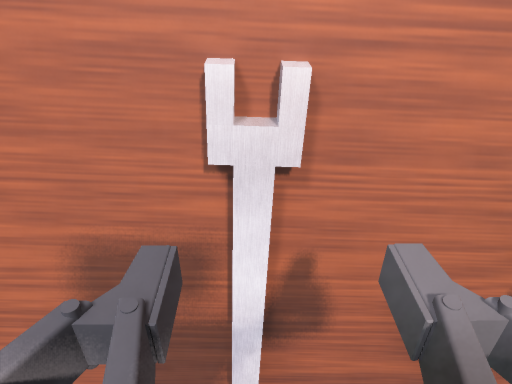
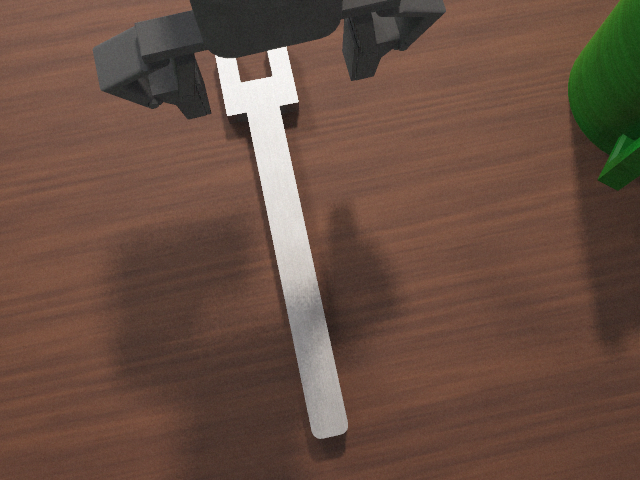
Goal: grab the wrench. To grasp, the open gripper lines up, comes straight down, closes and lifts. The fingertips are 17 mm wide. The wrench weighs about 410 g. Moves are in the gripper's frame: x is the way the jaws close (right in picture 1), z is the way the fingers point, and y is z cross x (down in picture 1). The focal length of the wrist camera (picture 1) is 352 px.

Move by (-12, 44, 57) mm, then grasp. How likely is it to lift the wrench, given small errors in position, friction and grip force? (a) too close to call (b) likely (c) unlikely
b
